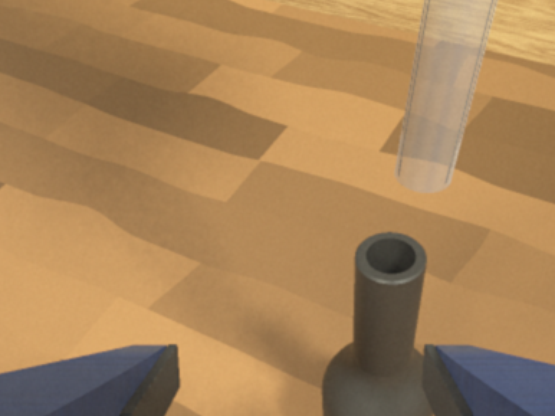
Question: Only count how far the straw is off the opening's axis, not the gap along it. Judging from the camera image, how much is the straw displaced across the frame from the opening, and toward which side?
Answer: 3.6 mm toward the right
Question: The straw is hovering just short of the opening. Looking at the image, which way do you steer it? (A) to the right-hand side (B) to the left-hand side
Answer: B
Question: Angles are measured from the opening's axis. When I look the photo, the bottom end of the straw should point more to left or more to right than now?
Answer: right
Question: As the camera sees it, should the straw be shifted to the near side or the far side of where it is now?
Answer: the far side
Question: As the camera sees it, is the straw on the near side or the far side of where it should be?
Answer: the near side
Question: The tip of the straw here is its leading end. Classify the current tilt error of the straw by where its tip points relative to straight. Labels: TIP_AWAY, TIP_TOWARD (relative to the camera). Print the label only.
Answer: TIP_TOWARD
